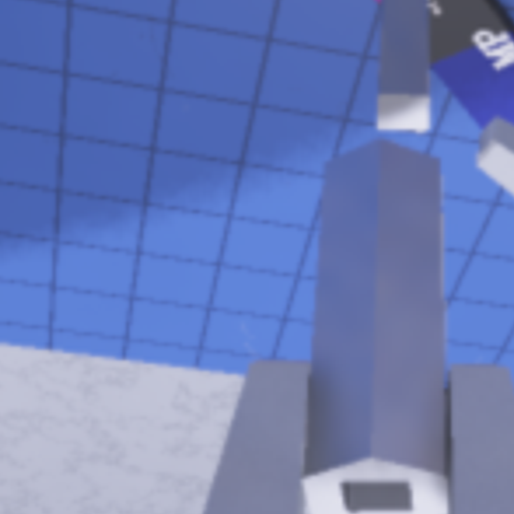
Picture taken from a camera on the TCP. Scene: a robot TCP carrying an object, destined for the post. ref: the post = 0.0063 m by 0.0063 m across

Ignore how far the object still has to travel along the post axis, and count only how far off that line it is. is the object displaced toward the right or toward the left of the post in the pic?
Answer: toward the left
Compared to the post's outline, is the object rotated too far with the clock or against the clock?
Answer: against
